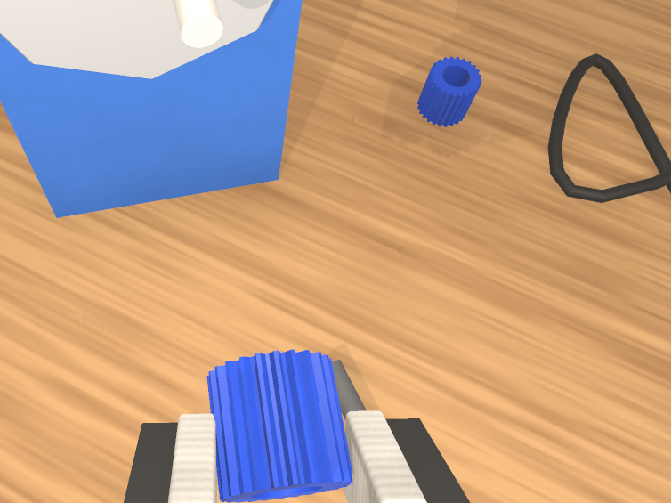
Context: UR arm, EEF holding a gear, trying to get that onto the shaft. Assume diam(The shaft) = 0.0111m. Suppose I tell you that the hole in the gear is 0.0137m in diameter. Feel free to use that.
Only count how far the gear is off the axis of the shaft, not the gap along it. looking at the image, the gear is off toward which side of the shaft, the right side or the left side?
the left side

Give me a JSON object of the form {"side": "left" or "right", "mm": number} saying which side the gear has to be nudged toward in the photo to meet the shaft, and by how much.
{"side": "right", "mm": 3}

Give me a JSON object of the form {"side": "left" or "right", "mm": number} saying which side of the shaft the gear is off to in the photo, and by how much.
{"side": "left", "mm": 3}

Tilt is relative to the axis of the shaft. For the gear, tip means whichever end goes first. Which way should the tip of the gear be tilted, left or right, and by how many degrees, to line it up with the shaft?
Left, 5 degrees

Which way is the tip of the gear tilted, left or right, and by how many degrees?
Right, 5 degrees

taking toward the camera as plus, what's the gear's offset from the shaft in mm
-2 mm
